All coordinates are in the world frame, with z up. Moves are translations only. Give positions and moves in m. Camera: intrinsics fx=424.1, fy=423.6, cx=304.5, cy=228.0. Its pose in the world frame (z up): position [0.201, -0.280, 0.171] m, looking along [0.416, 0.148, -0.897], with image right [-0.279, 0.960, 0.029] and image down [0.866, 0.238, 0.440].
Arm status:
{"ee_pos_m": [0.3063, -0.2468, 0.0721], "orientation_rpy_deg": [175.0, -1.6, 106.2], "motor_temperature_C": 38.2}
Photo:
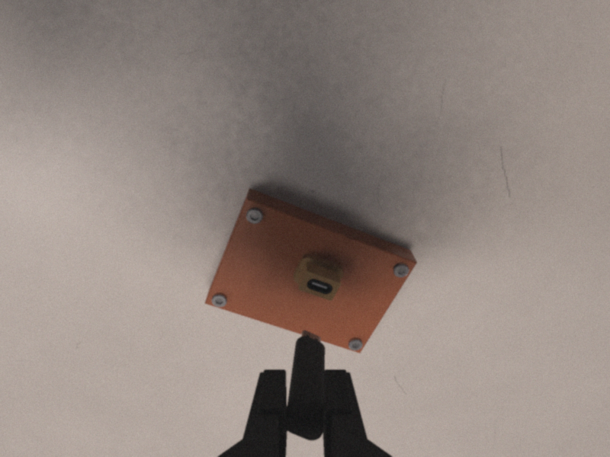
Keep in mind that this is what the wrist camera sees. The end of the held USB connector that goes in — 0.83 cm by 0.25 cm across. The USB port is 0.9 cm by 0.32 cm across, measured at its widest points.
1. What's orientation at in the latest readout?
[175.0, -1.6, 106.2]

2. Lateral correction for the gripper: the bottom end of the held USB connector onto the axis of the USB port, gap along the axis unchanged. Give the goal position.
[0.2887, -0.2479, 0.0721]
